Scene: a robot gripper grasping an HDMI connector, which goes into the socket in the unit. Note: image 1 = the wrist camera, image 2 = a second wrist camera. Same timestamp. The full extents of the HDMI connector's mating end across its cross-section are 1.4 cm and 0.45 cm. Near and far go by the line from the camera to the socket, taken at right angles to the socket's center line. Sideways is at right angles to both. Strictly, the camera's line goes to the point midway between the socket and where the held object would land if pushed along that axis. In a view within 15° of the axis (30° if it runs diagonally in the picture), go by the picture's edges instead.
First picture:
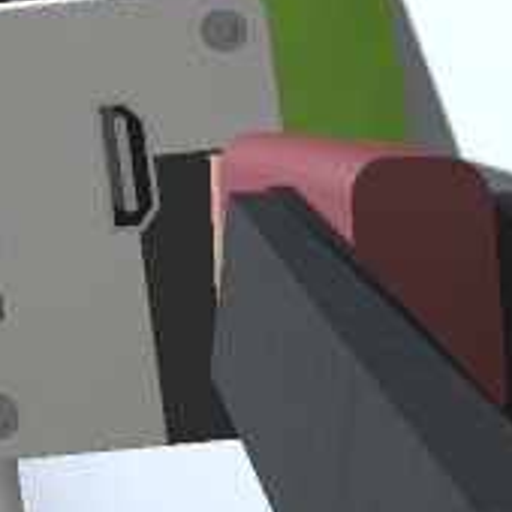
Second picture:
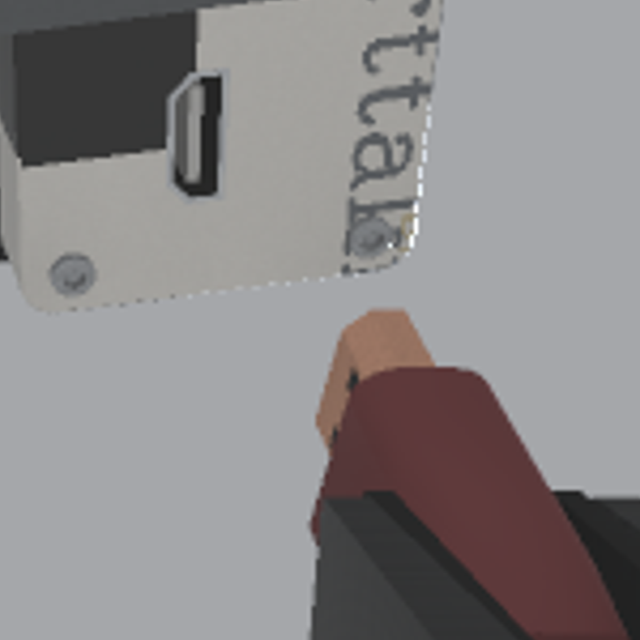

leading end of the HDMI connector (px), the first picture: (237, 233)
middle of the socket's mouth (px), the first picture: (127, 165)
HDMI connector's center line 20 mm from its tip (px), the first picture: (342, 266)
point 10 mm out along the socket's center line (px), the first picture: (149, 179)
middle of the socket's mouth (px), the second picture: (196, 138)
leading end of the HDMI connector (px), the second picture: (354, 375)
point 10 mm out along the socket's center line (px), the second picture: (229, 187)
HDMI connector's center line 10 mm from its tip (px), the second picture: (398, 466)
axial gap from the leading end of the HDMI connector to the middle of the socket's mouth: 40 mm
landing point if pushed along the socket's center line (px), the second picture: (196, 139)
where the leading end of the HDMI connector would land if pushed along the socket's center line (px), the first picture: (127, 164)
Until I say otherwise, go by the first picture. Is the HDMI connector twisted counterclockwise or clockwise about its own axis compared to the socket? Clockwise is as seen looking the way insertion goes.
clockwise
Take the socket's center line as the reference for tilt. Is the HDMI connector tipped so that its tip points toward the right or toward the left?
Its tip points toward the left.
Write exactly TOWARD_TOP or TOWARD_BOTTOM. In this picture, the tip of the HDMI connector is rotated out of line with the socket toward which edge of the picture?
TOWARD_BOTTOM
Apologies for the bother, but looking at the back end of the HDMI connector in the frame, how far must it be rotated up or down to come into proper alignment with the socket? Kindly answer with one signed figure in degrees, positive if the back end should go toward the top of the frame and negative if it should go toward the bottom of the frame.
-5°
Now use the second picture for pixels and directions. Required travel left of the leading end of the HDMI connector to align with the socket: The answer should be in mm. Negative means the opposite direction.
0
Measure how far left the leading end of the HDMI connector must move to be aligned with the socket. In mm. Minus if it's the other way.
0
